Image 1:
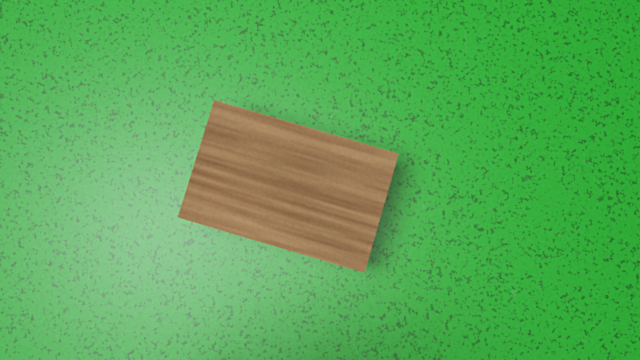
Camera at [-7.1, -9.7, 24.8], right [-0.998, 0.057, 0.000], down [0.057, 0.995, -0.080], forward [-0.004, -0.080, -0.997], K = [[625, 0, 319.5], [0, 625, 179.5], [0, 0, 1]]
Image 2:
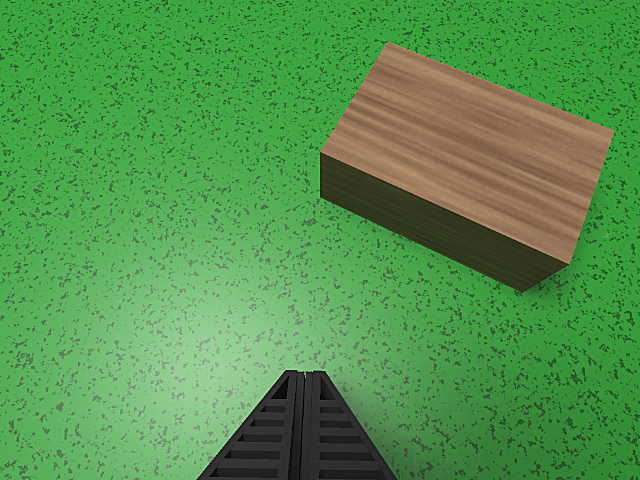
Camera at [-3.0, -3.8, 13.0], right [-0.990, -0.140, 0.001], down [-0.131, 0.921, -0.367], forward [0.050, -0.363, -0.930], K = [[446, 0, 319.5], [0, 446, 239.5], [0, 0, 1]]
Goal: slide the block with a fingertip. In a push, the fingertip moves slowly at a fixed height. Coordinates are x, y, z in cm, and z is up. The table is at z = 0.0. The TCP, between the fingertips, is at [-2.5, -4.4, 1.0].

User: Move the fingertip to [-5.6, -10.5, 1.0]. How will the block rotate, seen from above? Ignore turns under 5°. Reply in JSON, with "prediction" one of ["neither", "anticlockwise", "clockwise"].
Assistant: {"prediction": "neither"}
